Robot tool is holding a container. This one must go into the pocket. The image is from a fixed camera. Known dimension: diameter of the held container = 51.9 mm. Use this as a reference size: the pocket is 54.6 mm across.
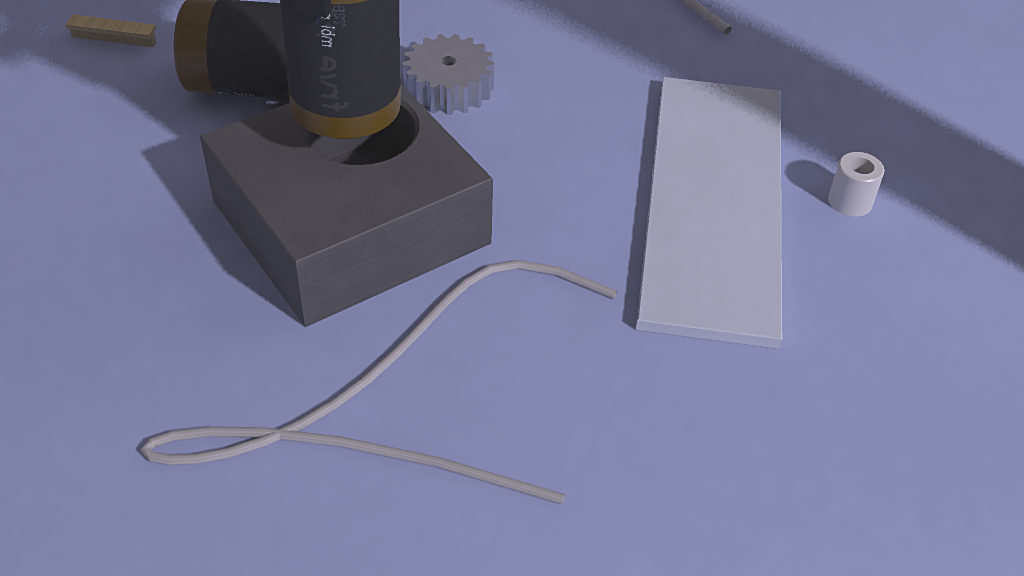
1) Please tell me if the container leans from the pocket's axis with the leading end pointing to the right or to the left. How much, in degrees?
Left, 2°

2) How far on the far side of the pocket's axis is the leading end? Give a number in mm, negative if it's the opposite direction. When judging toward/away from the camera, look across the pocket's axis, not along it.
-11.4

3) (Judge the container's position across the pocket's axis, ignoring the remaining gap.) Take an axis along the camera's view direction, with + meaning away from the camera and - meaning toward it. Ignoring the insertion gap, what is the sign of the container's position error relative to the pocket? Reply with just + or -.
-

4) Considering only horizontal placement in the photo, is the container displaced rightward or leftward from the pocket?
It's displaced leftward.

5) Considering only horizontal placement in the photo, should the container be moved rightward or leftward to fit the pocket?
It should be moved rightward.

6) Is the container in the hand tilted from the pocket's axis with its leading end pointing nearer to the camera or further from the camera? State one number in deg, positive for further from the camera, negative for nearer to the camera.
-1
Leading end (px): [345, 107]
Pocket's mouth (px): [360, 126]
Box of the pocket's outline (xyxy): [305, 92, 415, 162]
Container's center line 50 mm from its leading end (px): [340, 17]
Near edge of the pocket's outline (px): [363, 162]
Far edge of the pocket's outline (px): [357, 92]
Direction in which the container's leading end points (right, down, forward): [-0.06, 0.69, 0.72]
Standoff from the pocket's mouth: 21.4 mm
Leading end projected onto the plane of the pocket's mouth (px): [348, 141]
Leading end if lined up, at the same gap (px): [357, 91]
